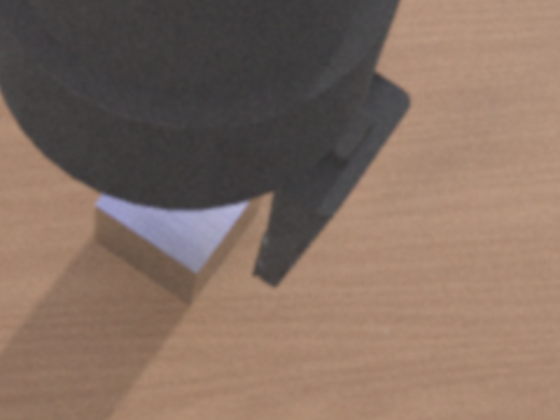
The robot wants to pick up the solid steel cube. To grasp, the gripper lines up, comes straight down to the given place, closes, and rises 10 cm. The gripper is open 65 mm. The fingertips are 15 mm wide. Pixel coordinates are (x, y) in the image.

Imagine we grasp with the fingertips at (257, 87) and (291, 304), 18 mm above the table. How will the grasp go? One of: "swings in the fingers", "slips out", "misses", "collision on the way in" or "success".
slips out
